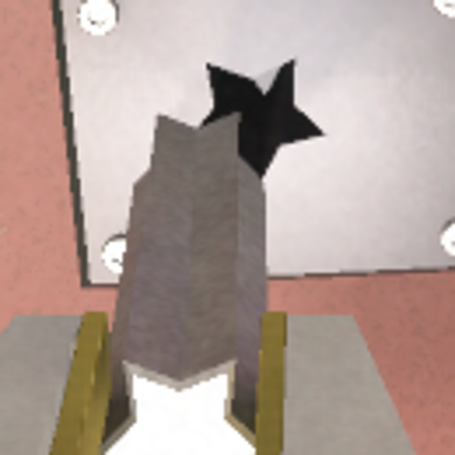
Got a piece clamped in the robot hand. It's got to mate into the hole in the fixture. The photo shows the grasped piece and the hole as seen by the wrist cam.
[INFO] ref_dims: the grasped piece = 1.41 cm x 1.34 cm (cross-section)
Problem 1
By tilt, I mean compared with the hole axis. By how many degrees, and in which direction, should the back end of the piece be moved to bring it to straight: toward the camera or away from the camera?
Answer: 2°, away from the camera

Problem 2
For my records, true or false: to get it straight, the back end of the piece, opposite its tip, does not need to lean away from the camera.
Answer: False

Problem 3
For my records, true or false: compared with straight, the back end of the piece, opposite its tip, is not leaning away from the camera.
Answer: True

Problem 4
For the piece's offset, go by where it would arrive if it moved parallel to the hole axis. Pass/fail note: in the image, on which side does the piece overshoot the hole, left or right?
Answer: Left

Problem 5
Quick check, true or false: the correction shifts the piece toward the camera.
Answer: True

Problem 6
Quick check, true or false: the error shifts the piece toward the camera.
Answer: False

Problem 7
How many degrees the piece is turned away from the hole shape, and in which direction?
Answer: 3° clockwise

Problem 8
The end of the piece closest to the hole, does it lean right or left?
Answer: It leans left.

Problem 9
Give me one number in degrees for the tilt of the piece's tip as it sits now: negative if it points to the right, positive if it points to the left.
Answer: +2°
